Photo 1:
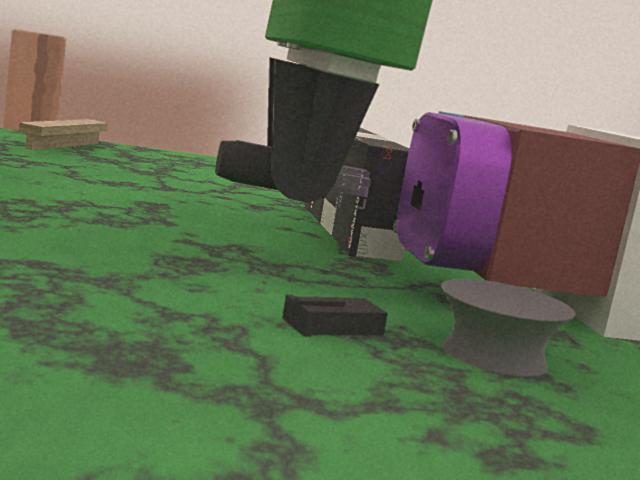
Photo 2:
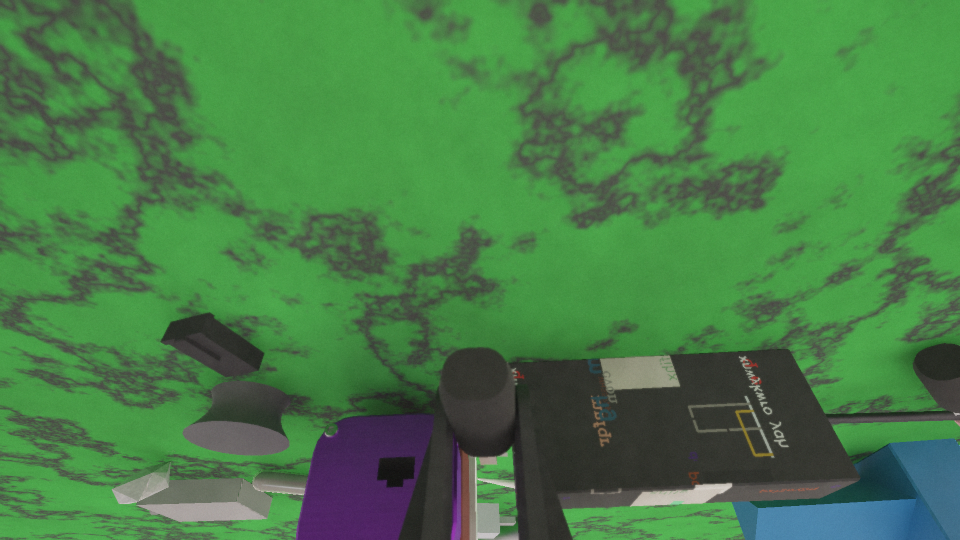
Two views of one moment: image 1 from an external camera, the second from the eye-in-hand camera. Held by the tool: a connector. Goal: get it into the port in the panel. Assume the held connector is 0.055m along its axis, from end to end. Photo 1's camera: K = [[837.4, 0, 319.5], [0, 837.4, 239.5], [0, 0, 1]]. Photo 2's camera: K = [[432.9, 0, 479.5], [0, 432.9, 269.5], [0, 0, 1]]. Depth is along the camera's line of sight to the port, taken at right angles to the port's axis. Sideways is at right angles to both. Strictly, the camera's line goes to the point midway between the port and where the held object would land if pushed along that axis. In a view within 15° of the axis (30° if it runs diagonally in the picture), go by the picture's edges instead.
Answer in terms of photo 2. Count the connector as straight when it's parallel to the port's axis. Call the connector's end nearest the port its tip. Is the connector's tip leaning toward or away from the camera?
It's leaning away from the camera.

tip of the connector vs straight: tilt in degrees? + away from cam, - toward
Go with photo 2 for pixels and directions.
+2°

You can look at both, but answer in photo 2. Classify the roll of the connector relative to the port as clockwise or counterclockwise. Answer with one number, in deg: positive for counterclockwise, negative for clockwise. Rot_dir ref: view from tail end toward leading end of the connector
-1

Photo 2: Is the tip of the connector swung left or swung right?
It's swung right.
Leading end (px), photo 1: (365, 185)
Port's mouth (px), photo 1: (417, 197)
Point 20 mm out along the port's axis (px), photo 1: (359, 189)
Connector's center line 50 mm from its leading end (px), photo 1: (232, 160)
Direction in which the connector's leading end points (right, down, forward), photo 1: [0.96, 0.16, 0.25]
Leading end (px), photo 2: (488, 445)
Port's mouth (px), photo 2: (396, 468)
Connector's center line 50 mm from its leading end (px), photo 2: (476, 381)
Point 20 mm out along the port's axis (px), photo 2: (383, 447)
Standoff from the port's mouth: 10.4 mm
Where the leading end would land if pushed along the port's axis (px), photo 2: (489, 456)
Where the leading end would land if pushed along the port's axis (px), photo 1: (392, 189)

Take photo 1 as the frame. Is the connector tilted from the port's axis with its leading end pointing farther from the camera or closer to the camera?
Farther

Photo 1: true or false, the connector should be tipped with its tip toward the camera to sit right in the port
true
